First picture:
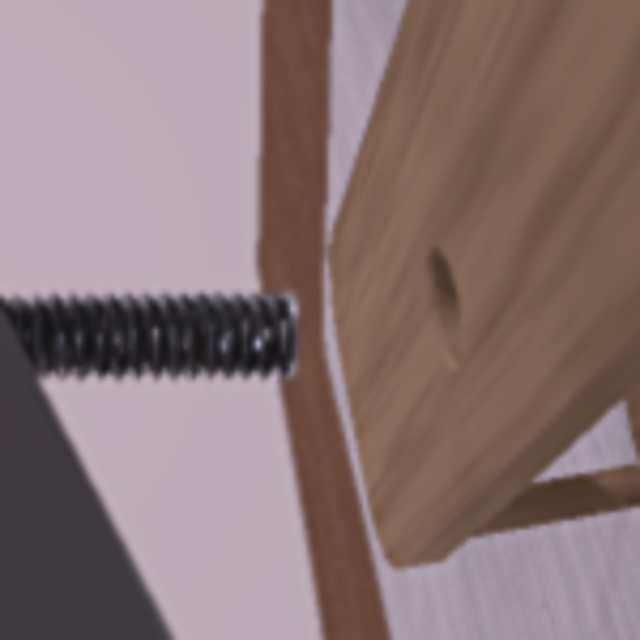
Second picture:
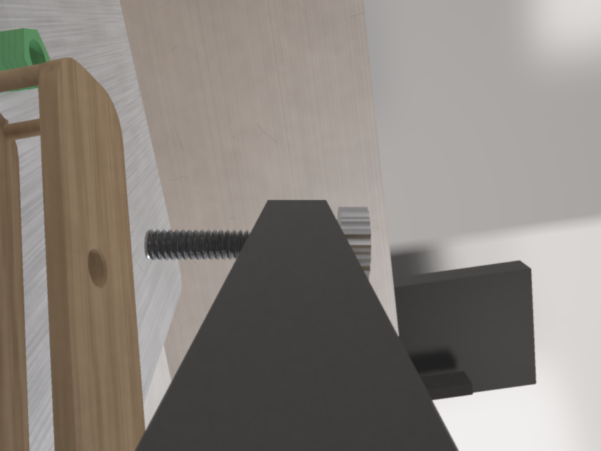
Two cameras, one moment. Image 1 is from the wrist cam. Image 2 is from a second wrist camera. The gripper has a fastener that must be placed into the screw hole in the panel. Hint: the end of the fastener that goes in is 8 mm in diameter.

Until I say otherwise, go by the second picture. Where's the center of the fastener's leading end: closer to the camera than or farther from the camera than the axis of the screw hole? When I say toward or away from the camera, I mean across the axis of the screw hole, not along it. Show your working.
The second picture: tip at x=148, y=244, screw hole at x=97, y=267
The first picture: tip at x=292, y=336, screw hole at x=444, y=308
Let g be the gap along the axis, d the offset away from the second picture's camera, and s the offset downward in the second picture
s ≈ -3.5 mm
In the second picture it looks 12.5 mm out along the axis: 0.92 g + 0.4 d + 0.01 s = 12.5
In the first picture it looks 0.3 mm across the axis (down is positive): -0.88 d - 0.47 s = 0.3
Solving: g = 13.0 mm, d = 1.5 mm
Answer: Farther
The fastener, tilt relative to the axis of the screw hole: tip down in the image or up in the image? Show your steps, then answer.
Tip at x=148, y=244
50 mm back along its center line: x=347, y=244
If it were straight, that would be at x=346, y=213
The difference has a component of 31.6 px down in the image
At about 4.06 px/mm, that's 31.6 / 4.06 = 7.8 mm
Its back end leans asin(7.8 / 50) = 9° that way, so its tip points up in the image
Answer: Up
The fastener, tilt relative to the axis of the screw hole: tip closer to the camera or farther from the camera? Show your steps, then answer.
If it were straight, the fastener would be seen about 71° from end-on
It's seen about 76° from end-on
Its back end leans 76 - 71 = 5° farther from the camera, so its tip points closer to the camera
Answer: Closer
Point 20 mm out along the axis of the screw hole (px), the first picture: x=218, y=344
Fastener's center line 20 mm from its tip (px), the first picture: x=64, y=337
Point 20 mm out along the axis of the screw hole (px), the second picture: x=175, y=254
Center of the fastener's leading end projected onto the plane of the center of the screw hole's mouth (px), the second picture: x=98, y=252
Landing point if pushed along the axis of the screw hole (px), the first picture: x=434, y=313
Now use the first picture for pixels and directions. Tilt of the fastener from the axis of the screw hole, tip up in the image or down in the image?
Down
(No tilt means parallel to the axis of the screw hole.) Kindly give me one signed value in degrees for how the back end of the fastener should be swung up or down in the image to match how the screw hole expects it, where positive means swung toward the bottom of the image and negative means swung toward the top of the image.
+8°
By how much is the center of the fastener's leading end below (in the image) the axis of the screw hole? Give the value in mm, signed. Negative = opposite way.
0.3
